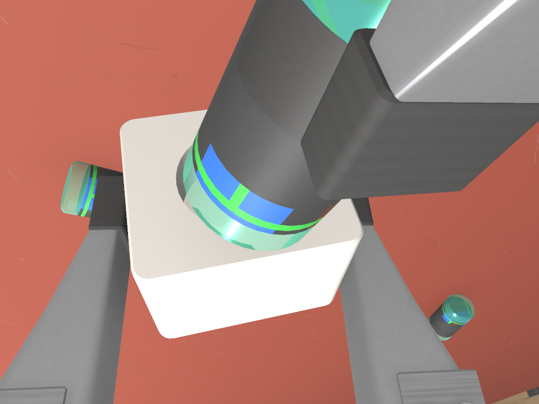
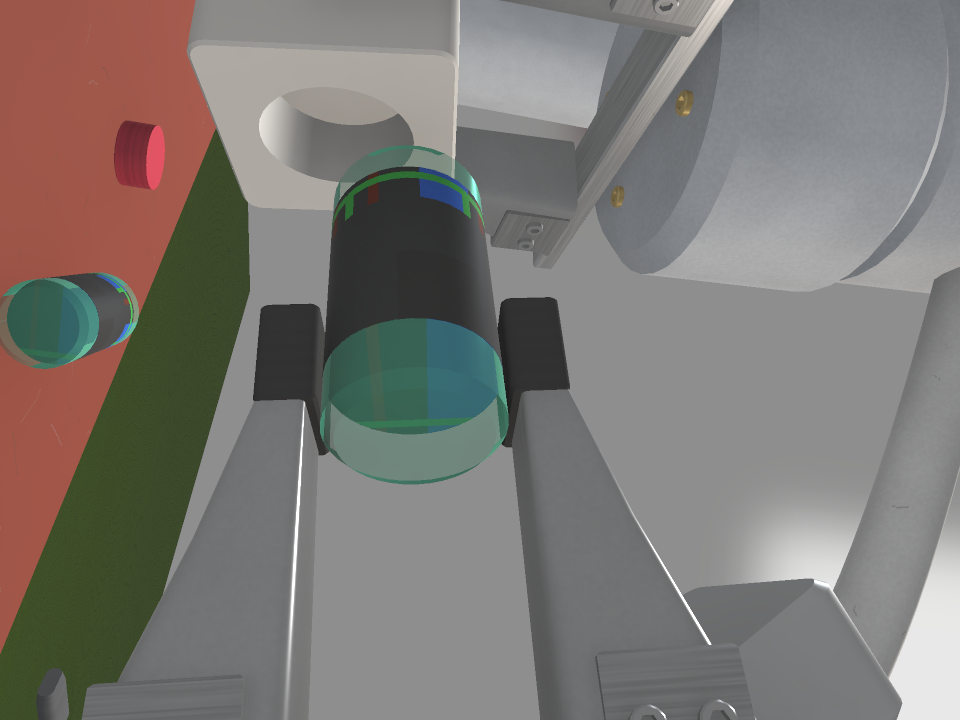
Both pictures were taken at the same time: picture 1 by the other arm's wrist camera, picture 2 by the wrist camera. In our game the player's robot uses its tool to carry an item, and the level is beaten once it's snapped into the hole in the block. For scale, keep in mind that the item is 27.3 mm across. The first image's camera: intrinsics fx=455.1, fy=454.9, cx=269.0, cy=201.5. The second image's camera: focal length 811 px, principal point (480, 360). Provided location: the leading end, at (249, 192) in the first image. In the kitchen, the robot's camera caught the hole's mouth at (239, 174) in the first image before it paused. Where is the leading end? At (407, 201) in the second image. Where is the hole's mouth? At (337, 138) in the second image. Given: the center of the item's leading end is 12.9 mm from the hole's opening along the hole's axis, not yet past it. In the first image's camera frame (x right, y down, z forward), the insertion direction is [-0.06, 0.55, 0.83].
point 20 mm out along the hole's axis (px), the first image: (239, 114)
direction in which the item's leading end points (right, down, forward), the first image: [-0.40, 0.52, 0.76]
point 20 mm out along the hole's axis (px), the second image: (329, 229)
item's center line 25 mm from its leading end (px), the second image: (410, 293)
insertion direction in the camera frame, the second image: [0.01, -0.93, 0.37]
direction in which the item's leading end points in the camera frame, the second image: [-0.08, -0.75, 0.66]
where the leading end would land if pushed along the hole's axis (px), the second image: (410, 144)
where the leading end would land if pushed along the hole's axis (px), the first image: (248, 225)

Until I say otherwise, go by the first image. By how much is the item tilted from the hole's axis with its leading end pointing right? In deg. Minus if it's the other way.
-20

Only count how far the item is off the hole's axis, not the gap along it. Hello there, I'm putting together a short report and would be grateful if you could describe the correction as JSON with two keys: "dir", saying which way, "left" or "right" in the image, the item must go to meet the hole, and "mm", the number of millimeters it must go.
{"dir": "left", "mm": 2.2}

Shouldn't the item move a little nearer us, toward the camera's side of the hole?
No

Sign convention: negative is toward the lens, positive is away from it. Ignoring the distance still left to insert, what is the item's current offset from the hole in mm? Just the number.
-13.9
